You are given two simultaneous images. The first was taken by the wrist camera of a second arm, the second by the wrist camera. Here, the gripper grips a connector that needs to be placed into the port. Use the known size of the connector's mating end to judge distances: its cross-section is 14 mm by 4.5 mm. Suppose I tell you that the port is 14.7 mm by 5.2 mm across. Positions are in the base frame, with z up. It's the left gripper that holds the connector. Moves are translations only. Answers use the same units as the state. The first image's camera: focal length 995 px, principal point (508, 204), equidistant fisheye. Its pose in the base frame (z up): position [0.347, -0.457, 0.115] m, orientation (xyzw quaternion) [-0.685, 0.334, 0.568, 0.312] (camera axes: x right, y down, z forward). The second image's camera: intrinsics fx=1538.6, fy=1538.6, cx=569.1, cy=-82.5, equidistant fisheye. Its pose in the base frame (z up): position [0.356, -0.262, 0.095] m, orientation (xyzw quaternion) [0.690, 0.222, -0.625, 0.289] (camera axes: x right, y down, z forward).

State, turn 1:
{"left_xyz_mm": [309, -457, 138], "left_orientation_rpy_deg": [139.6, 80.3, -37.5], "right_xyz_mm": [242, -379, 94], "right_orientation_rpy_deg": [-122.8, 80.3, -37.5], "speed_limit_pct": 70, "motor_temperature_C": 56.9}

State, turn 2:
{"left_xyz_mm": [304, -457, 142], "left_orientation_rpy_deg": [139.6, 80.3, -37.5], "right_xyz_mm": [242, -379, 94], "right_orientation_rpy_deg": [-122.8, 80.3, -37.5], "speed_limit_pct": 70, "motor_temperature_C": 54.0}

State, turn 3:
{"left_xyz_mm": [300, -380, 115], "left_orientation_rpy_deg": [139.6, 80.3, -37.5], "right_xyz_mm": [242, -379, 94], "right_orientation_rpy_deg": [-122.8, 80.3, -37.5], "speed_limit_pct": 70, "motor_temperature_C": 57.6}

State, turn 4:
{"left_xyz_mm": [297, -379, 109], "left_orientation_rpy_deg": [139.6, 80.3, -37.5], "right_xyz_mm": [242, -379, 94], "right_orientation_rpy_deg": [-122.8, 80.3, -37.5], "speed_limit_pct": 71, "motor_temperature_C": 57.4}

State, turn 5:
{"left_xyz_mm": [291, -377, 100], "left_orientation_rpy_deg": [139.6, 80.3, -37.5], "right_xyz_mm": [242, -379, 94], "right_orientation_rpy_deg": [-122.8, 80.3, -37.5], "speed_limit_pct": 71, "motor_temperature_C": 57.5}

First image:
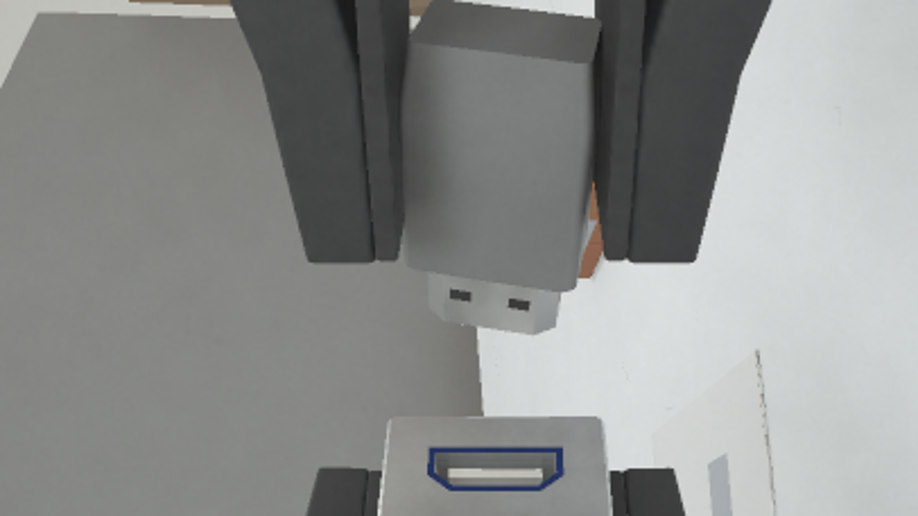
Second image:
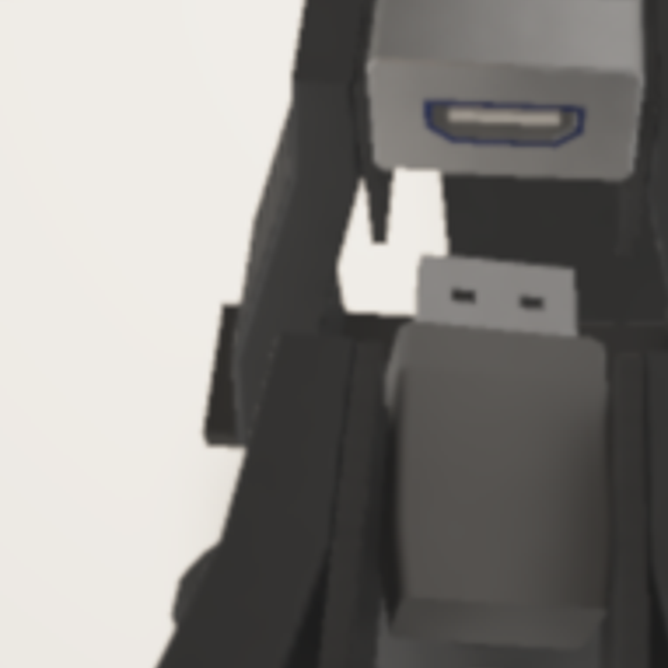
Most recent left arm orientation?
[139.6, 80.3, -37.5]

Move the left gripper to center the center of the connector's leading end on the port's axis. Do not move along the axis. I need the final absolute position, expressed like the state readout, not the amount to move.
[291, -381, 100]
